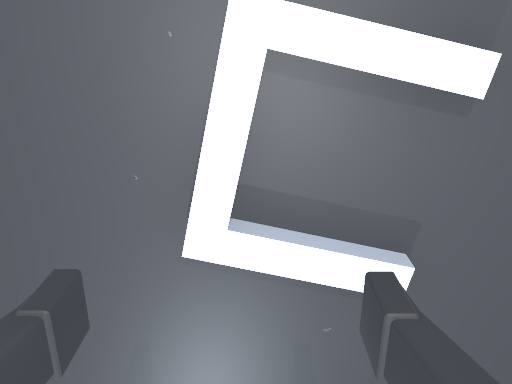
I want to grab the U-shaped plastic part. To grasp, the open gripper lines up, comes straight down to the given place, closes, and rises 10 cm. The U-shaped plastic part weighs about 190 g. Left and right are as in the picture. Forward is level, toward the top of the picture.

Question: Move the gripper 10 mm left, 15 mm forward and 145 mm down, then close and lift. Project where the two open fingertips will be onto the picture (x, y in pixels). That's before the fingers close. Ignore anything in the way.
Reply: (155, 141) and (293, 142)

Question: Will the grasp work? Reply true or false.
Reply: true

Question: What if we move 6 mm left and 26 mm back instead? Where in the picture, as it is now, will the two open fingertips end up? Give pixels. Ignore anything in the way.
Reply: (80, 366) and (338, 369)

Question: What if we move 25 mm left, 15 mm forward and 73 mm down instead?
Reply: (88, 179) and (273, 180)

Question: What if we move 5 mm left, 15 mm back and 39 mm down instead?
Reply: (114, 275) and (323, 276)

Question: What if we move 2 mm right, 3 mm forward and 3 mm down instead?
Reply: (94, 287) and (366, 289)
